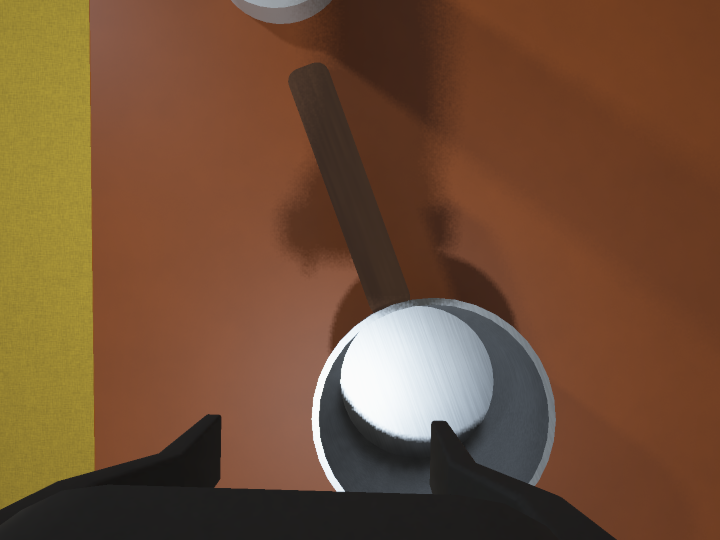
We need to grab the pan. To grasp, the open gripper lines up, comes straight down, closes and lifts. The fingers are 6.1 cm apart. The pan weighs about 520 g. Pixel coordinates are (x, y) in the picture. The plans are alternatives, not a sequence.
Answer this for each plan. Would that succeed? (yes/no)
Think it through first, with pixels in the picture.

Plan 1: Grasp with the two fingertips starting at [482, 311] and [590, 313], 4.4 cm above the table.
Way in: a finger hits the pan at [496, 317].
Answer: no

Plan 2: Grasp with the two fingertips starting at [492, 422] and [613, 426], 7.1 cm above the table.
Way in: clear.
Between the pads: nothing. They close 0.3 cm short of it.
Answer: no
